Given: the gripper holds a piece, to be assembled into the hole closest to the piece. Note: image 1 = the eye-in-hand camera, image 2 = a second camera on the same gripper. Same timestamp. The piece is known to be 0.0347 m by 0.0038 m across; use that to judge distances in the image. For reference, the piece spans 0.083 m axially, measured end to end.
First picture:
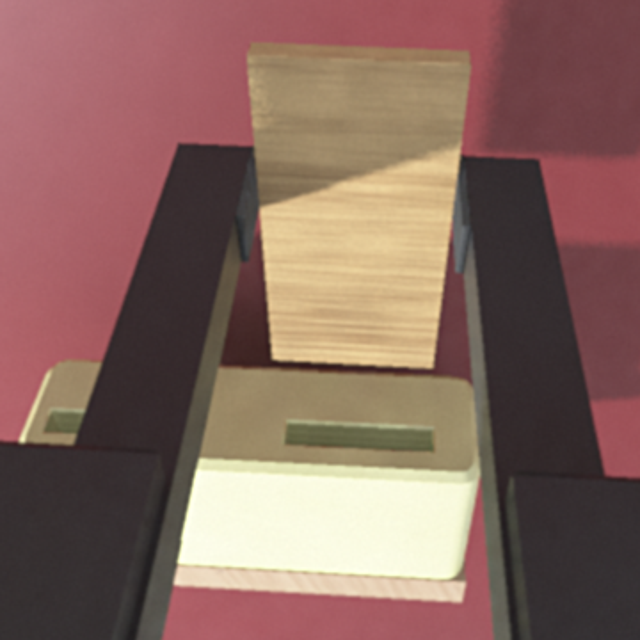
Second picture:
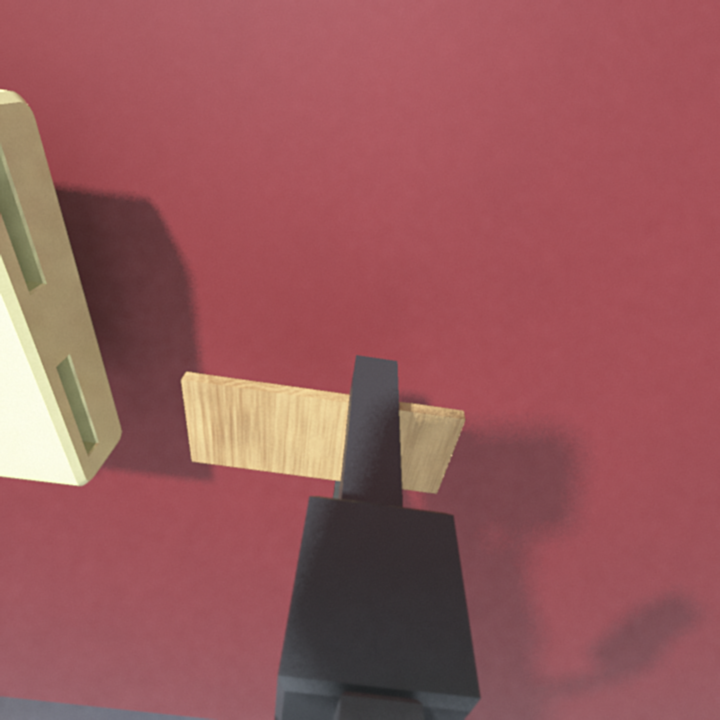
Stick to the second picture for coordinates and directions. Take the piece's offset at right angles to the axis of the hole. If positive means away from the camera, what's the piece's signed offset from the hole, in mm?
-1.0 mm
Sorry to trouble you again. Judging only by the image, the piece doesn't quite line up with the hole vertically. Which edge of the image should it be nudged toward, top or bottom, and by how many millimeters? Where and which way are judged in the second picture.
Bottom, 1.0 mm
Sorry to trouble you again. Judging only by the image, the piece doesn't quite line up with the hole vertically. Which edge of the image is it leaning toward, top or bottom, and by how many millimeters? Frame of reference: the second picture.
Top, 1.0 mm
